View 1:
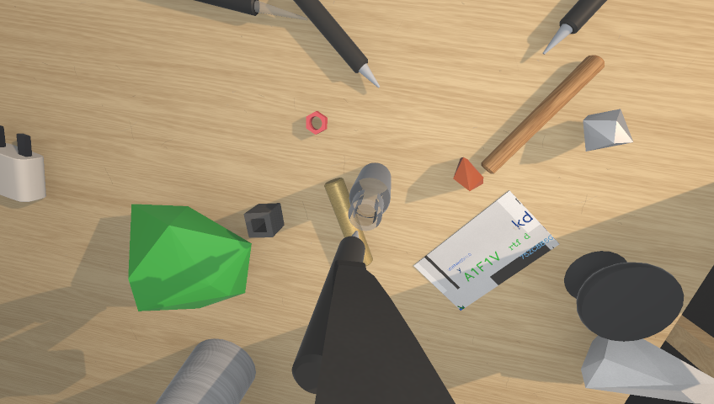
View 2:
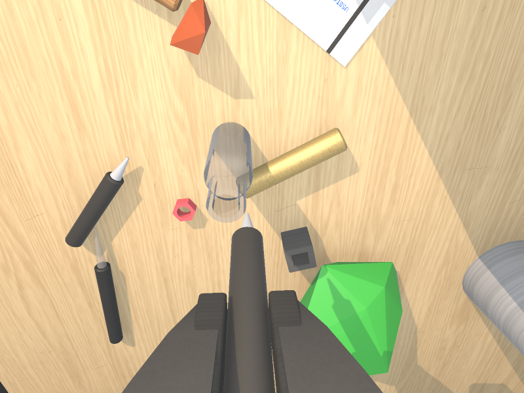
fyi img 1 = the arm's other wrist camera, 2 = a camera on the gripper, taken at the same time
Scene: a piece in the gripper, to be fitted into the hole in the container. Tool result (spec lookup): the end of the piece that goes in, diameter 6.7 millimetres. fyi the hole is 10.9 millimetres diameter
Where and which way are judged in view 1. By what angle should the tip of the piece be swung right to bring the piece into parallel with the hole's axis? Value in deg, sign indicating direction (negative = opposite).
0.5
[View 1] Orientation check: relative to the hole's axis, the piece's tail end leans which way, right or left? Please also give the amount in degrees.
0.5 deg right
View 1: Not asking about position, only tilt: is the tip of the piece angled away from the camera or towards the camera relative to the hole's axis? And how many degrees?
0.5 deg away
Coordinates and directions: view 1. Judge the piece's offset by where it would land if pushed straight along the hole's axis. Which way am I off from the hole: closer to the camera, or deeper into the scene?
Deeper into the scene.
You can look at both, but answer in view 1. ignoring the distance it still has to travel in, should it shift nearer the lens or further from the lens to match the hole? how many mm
nearer the lens, 8.3 mm
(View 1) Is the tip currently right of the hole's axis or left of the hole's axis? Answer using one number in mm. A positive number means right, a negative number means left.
-1.6
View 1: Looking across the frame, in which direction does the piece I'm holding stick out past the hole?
To the left.
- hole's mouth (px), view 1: (364, 215)
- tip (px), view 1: (356, 231)
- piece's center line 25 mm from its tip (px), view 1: (349, 258)
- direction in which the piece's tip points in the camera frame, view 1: [0.11, -0.31, 0.95]
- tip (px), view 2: (246, 214)
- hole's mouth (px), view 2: (226, 206)
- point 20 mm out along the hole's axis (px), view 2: (223, 237)
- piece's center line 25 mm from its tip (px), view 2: (247, 255)
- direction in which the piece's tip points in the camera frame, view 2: [-0.05, -0.50, 0.87]
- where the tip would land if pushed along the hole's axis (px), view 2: (246, 211)
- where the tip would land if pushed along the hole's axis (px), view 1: (357, 229)
